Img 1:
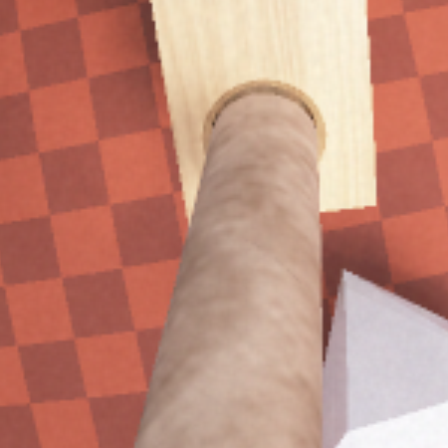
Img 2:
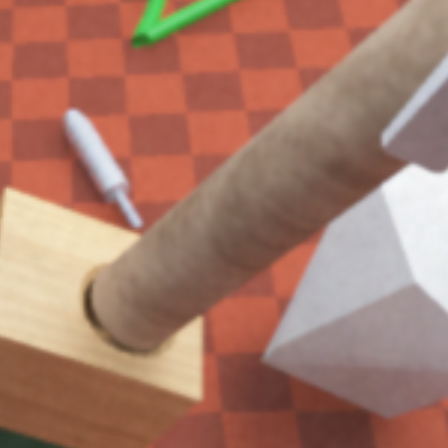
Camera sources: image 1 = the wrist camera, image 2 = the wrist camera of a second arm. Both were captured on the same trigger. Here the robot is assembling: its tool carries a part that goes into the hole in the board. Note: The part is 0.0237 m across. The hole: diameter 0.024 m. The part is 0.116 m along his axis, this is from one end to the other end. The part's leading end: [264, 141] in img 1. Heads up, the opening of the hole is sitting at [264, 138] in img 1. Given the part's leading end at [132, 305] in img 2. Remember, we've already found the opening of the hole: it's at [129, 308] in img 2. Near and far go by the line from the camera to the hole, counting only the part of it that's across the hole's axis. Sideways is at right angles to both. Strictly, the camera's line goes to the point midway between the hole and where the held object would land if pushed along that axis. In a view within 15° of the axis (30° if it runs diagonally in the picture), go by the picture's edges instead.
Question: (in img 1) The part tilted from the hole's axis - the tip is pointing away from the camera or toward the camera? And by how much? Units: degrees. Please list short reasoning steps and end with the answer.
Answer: Tip at [264, 141]
50 mm back along its center line: [248, 290]
If it were straight, that would be at [271, 269]
The difference has a component of 20.8 px away from the camera
At about 5.07 px/mm, that's 20.8 / 5.07 = 4.1 mm
Its rear end leans asin(4.1 / 50) = 5° that way, so its tip points toward the camera
Final answer: toward, 5°
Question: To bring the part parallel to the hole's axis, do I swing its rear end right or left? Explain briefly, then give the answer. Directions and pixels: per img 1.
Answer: Tip at [264, 141]
50 mm back along its center line: [248, 290]
If it were straight, that would be at [271, 269]
The difference has a component of 24.2 px left
At about 6.25 px/mm, that's 24.2 / 6.25 = 3.9 mm
Its rear end leans asin(3.9 / 50) = 4° that way, so its tip points right
Final answer: right
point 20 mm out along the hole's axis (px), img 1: [266, 179]
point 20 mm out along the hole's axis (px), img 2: [169, 265]
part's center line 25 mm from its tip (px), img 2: [190, 260]
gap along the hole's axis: 1.5 mm
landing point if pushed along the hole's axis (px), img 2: [130, 308]
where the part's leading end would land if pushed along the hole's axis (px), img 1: [264, 139]
